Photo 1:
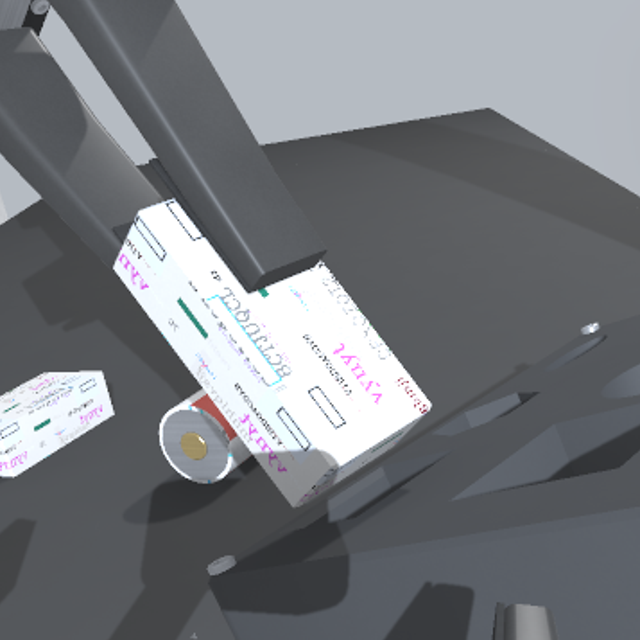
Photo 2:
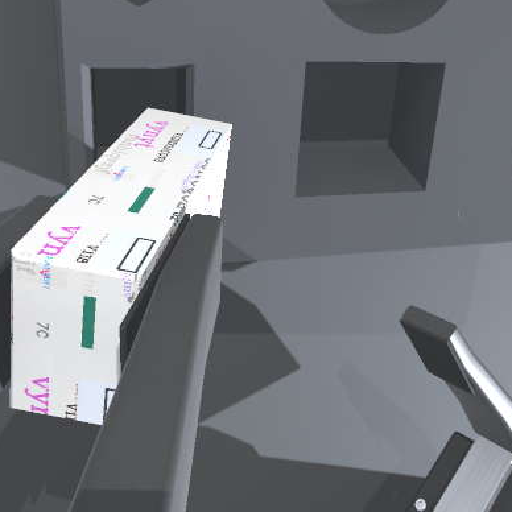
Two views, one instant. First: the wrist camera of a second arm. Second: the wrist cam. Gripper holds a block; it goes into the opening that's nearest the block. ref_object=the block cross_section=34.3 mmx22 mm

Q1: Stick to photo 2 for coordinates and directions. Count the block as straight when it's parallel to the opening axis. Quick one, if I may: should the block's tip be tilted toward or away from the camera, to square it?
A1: Toward
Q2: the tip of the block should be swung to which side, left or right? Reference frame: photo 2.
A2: left
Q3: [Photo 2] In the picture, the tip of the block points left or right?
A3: right
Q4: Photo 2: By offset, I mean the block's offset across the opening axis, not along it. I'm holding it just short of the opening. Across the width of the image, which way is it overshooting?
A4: To the right.
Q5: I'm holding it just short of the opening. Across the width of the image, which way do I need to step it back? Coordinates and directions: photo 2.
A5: To the left.
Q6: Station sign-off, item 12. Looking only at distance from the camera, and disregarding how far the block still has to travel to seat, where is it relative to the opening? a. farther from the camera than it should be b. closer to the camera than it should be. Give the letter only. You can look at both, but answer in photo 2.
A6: a
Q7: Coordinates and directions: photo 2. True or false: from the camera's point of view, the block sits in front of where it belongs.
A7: False
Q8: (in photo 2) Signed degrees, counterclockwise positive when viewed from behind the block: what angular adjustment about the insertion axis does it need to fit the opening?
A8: +4.9
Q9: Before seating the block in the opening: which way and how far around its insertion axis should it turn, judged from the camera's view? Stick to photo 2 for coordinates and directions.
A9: counterclockwise 4.9°
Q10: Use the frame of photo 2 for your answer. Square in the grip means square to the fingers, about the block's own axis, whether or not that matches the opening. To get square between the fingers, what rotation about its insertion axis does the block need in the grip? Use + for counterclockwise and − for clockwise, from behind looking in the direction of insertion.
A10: 4.9°
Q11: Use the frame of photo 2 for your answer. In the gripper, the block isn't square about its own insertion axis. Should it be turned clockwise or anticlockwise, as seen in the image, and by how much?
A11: anticlockwise, 4.9°
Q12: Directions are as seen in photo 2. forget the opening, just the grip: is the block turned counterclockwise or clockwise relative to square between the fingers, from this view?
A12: clockwise
